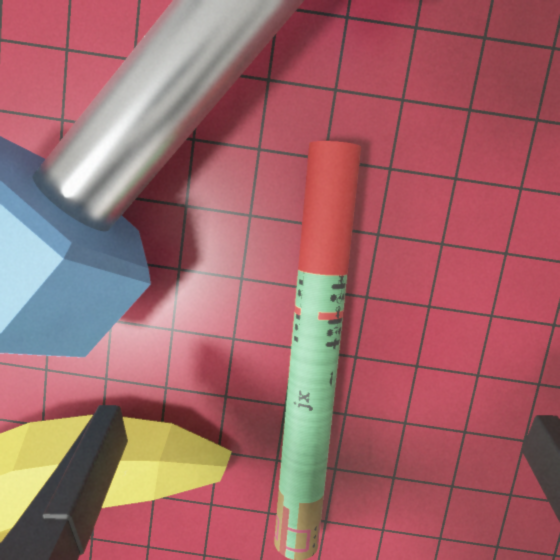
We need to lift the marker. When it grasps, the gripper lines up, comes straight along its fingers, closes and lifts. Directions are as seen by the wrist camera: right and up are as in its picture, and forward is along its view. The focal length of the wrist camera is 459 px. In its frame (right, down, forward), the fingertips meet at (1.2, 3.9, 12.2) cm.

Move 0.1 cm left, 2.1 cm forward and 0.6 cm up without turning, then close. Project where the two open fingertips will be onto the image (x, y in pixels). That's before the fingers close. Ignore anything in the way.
(142, 385) and (486, 392)

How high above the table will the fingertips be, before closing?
2.1 cm

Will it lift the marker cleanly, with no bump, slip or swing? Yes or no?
No

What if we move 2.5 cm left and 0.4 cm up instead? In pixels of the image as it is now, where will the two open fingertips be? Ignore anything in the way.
(32, 406) and (433, 416)
